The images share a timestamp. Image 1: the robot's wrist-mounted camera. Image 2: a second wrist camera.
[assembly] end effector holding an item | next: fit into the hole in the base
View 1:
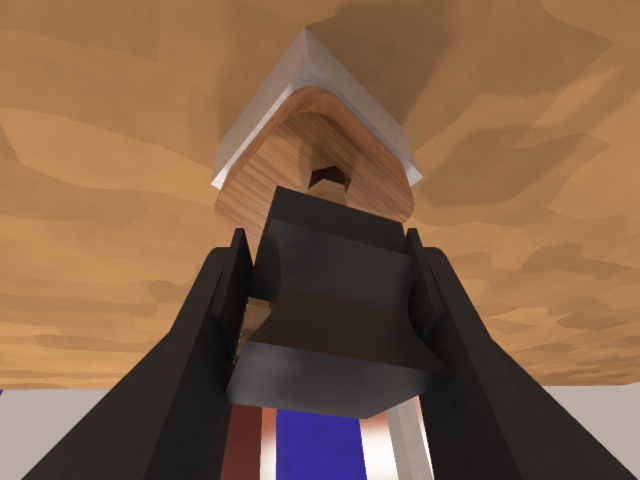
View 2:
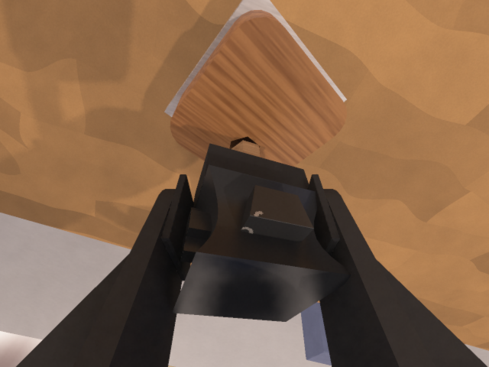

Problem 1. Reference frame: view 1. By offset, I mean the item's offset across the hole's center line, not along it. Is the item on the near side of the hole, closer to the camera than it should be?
No
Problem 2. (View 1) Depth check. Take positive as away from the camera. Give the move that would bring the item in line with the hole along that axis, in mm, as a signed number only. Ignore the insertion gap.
-1.4
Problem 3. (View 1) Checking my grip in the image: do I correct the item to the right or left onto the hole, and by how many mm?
Right, 0.7 mm
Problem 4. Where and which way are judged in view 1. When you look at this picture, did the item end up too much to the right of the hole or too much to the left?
left
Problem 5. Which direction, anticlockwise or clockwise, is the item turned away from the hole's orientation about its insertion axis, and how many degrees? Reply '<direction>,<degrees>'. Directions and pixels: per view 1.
anticlockwise,23.0
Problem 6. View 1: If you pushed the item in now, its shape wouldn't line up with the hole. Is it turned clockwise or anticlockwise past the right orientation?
It's turned anticlockwise past it.
